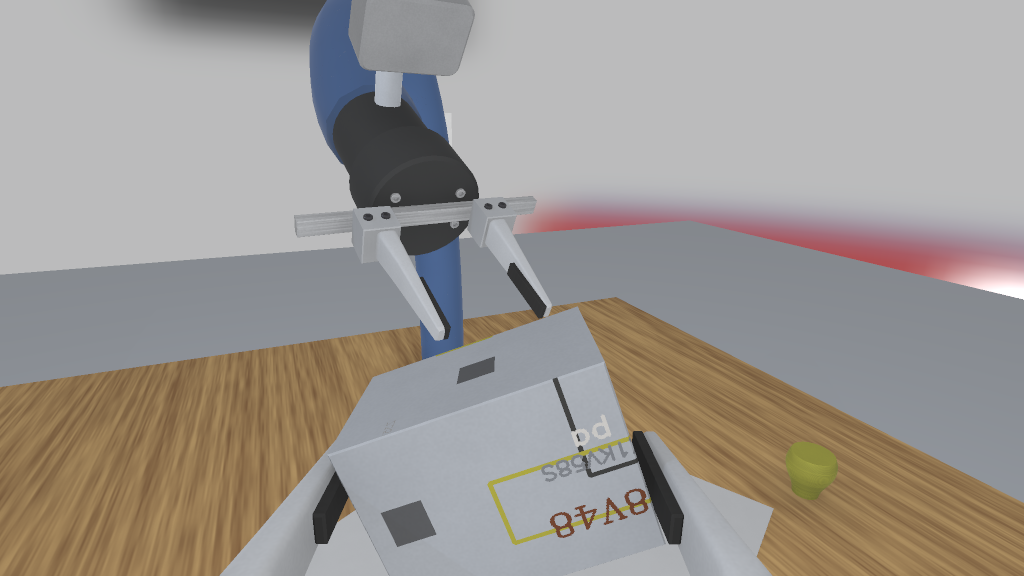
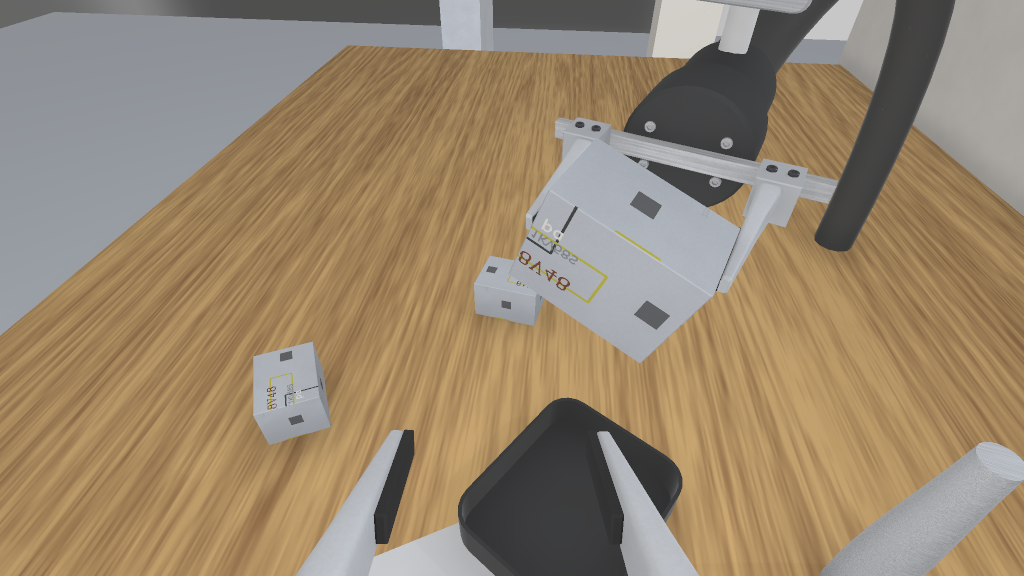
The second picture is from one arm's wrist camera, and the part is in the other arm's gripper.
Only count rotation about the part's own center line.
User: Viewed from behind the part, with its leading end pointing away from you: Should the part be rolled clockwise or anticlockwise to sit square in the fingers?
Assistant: clockwise

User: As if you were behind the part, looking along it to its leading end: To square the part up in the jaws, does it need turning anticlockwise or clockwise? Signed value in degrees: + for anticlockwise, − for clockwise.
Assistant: -21

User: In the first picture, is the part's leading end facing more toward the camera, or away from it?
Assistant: away
